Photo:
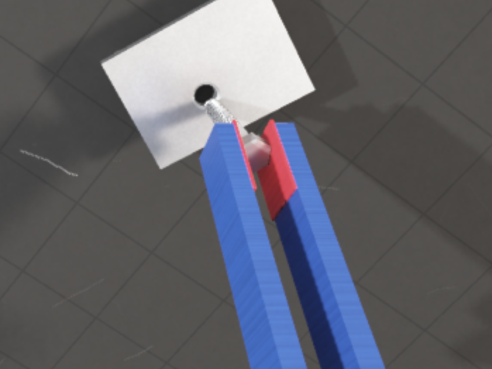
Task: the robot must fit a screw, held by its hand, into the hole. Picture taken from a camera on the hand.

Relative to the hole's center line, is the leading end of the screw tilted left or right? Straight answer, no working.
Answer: Left
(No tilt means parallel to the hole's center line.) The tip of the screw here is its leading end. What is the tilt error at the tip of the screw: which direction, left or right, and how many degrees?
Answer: Left, 3°
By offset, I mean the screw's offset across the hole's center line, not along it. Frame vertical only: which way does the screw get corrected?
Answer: Toward the top
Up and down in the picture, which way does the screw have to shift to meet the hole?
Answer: Up
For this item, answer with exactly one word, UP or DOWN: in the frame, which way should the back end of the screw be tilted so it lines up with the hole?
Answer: UP
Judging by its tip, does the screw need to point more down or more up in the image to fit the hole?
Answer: down
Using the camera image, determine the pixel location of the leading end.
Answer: [213, 106]
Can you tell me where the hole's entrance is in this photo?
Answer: [206, 95]
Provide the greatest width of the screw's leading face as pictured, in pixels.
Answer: 18
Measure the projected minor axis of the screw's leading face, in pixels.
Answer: 16
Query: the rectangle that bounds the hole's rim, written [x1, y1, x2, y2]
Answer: [194, 84, 217, 106]
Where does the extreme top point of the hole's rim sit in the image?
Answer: [207, 84]
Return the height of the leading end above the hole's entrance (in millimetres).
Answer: 2.3
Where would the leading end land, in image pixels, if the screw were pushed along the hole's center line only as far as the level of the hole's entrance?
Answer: [210, 104]
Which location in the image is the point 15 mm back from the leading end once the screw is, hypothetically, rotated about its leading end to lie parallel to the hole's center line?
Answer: [229, 123]
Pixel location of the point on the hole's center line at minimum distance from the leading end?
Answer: [208, 98]
